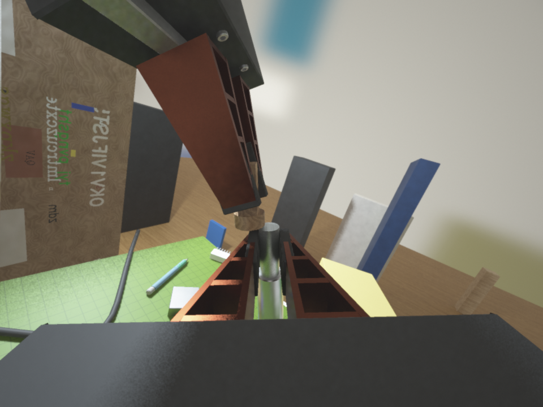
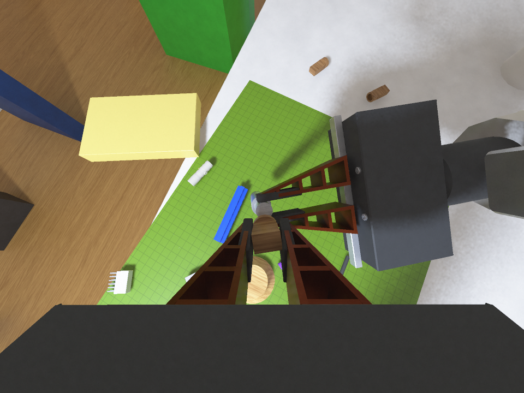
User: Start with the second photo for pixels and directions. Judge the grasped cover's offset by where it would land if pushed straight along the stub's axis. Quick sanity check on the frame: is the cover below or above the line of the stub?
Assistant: Below

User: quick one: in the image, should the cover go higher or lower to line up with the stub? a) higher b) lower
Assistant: a

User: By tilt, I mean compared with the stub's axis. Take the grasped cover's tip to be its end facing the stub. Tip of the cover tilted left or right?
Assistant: Right
